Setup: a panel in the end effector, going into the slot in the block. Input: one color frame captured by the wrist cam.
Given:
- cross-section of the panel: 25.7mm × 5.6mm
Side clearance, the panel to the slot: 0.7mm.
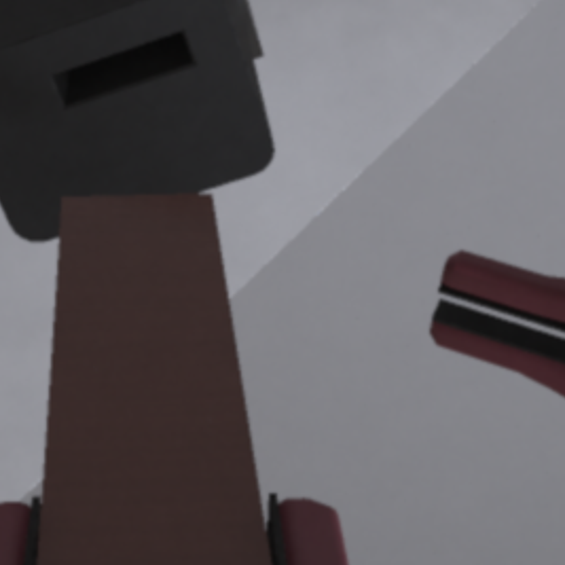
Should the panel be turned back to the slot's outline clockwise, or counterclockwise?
counterclockwise

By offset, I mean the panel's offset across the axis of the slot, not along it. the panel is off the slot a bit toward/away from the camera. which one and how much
away, 10.0 mm

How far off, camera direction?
10.0 mm too far from the camera.

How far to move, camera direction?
10.0 mm toward the camera.

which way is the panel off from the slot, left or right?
right

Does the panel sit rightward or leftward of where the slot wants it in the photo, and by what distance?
Rightward, 2.9 mm
